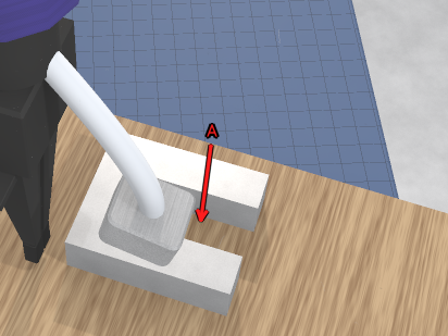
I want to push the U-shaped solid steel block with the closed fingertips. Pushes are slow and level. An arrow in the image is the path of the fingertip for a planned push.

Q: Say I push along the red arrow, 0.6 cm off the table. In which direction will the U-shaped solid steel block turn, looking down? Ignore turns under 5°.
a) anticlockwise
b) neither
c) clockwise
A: c
